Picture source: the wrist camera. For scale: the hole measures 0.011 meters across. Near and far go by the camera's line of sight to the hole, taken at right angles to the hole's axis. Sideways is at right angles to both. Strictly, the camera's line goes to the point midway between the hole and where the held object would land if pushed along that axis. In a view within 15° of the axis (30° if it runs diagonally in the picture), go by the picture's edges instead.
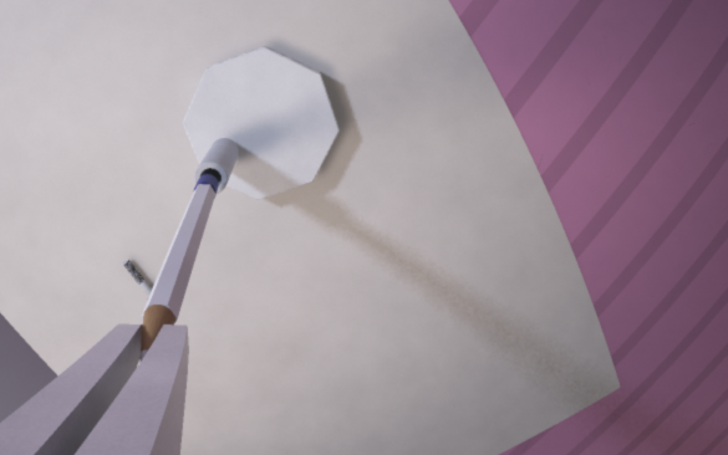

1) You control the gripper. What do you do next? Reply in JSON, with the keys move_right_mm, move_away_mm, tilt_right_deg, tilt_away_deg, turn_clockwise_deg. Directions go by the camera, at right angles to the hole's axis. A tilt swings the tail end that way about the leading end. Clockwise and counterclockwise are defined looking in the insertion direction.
{"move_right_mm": 0.0, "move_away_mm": 0.0, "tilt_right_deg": -2, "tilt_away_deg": 1, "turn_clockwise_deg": 0}
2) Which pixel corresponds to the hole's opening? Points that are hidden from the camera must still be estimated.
[210, 178]
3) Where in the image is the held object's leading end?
[208, 184]
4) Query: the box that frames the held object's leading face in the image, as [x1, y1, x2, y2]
[199, 175, 216, 192]
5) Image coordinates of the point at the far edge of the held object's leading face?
[204, 191]
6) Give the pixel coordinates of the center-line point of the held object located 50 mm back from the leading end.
[193, 222]
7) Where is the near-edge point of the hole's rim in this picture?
[215, 169]
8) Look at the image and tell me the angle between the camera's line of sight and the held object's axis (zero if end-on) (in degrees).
19°
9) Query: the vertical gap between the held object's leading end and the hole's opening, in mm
8.8 mm
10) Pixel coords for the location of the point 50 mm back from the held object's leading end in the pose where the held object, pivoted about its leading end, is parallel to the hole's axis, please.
[189, 221]
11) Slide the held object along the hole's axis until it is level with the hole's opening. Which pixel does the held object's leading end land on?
[210, 178]
